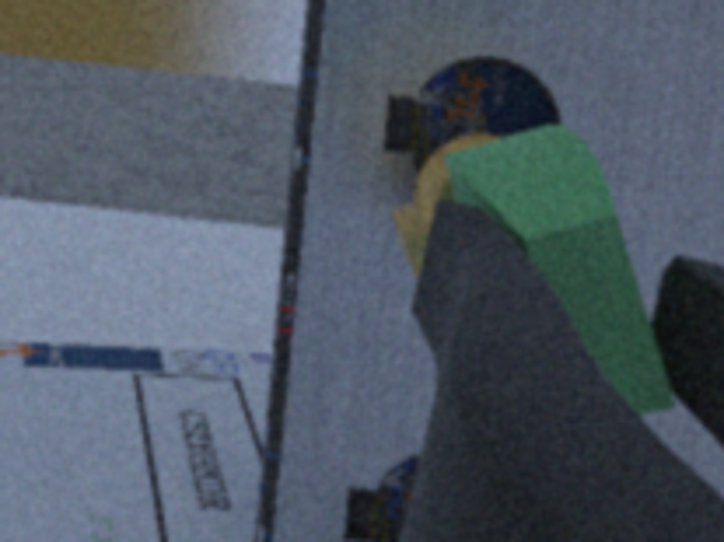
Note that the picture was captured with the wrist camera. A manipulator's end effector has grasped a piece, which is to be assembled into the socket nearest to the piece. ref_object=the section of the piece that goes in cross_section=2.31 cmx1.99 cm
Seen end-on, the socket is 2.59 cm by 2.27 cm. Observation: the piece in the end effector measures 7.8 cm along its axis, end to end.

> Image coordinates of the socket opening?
x=483, y=132

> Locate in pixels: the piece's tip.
x=482, y=202

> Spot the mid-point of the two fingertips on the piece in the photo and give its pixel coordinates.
x=562, y=284

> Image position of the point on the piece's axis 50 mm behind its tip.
x=543, y=264

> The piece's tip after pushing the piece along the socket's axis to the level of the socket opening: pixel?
x=472, y=185

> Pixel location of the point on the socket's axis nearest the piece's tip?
x=495, y=147

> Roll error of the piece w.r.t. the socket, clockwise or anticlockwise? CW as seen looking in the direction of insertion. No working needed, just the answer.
Anticlockwise

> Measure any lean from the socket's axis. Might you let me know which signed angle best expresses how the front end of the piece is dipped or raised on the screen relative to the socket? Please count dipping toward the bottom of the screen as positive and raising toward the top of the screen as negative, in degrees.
+8°

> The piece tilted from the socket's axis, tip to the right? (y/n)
Yes

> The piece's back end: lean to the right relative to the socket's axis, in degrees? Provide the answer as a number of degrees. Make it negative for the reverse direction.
-2

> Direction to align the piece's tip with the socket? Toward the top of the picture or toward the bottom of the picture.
Up

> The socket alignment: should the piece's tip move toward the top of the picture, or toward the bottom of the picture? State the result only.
Up
